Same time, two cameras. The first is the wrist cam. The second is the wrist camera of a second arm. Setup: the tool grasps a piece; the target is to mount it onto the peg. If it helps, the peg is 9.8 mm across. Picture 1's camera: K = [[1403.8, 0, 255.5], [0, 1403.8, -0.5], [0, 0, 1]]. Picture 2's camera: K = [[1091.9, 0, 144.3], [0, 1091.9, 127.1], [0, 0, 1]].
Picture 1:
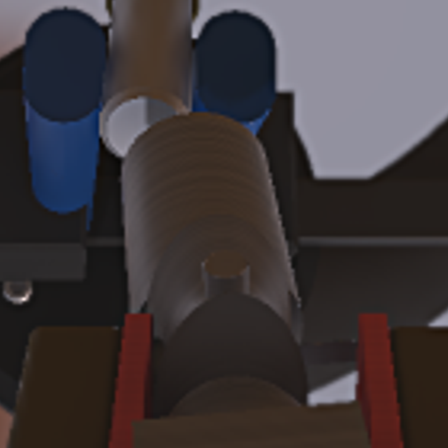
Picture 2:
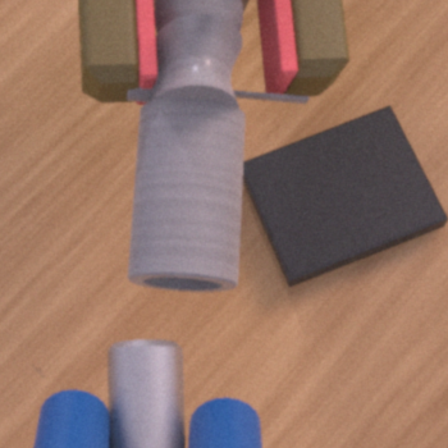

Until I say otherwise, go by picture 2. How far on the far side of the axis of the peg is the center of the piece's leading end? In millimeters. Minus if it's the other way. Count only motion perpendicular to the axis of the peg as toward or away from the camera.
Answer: 0.4

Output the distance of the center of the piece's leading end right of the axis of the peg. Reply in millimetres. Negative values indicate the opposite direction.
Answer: 5.1

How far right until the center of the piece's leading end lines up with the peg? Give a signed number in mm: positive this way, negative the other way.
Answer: -5.1

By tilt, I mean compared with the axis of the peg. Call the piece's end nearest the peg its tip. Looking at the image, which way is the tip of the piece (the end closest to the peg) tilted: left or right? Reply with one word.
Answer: left

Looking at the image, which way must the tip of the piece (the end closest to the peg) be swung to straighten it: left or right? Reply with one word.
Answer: right
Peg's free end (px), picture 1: (145, 130)
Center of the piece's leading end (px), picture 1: (194, 172)
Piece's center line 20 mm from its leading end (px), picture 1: (214, 305)
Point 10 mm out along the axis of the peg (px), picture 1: (141, 186)
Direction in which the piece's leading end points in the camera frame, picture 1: [-0.13, -0.47, 0.87]
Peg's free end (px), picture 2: (144, 343)
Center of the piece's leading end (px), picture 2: (182, 283)
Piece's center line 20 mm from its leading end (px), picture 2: (190, 139)
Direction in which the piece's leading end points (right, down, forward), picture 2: [-0.07, 0.96, -0.29]
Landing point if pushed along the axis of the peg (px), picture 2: (184, 342)
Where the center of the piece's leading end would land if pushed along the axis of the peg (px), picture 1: (194, 130)

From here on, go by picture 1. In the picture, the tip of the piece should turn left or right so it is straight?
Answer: right

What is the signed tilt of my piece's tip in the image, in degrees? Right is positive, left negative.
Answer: -5°
